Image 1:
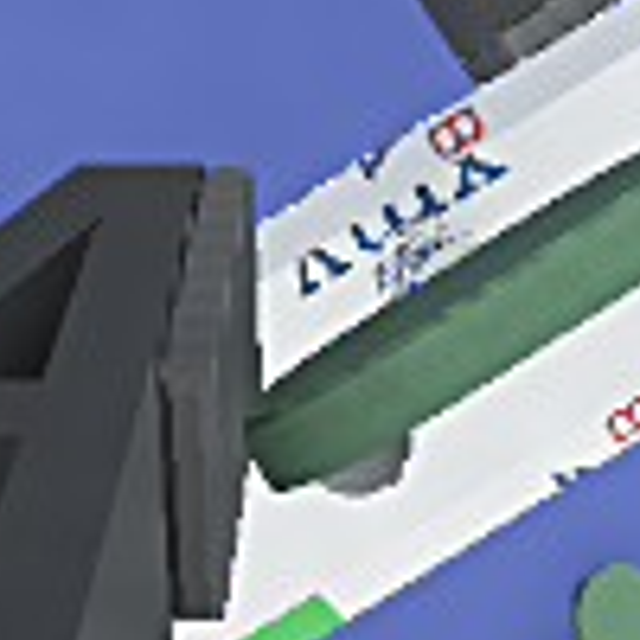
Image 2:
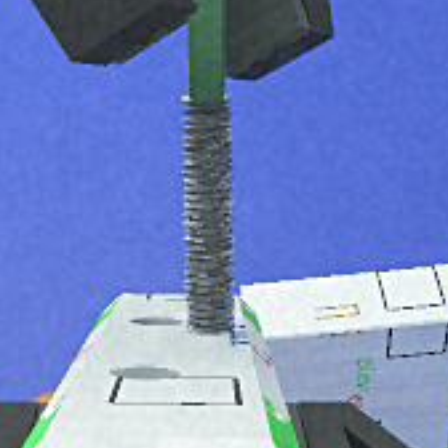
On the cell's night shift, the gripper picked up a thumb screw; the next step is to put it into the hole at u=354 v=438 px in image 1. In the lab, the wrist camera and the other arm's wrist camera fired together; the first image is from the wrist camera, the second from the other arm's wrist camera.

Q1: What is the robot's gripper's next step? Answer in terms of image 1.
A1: Tilt the thumb screw's tail end 6.3° left, pivoting on its leading end. Shift the thumb screw 3 mm left and 8 mm down in the image. Then push it straight in.
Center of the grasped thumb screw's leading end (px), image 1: (422,269)
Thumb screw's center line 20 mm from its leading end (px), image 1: (462,292)
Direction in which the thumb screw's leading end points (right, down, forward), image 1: [-0.12, 0.01, 0.99]
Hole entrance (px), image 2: (158,320)
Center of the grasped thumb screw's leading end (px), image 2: (210,329)
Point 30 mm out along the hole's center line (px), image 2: (160,23)
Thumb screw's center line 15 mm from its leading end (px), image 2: (208,176)
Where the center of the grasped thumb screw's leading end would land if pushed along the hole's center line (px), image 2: (210,333)
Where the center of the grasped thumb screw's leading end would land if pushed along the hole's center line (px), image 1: (422,268)

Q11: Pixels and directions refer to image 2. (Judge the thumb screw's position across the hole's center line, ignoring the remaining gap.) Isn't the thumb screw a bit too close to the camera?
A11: Yes

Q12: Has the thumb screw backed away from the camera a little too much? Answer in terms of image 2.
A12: No
